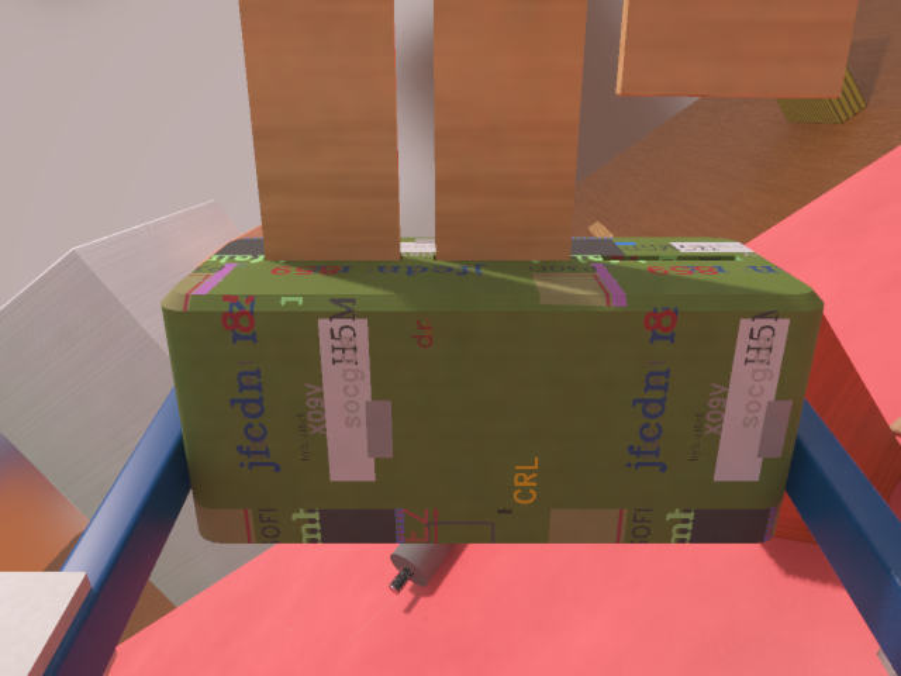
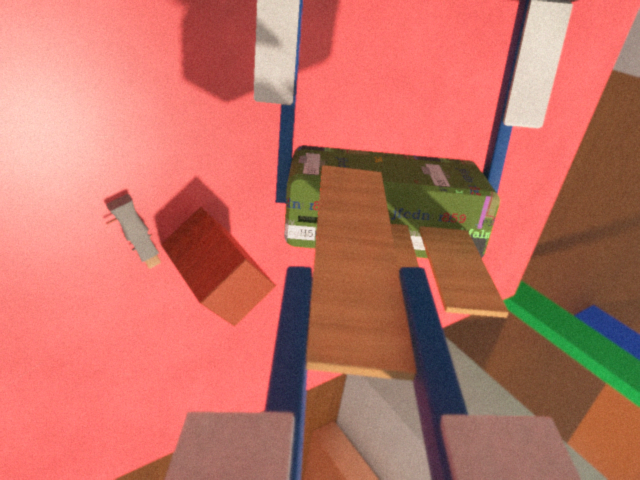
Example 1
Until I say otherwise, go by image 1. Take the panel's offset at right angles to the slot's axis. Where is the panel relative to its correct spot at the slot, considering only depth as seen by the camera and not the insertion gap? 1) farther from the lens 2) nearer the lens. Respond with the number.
2

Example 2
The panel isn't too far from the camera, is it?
No, it isn't.

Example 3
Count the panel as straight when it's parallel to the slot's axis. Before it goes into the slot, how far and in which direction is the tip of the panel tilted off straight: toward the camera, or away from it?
2° toward the camera

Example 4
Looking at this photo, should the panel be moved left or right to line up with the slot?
It should be moved left.

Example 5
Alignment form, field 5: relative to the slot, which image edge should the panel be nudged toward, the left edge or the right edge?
Left edge
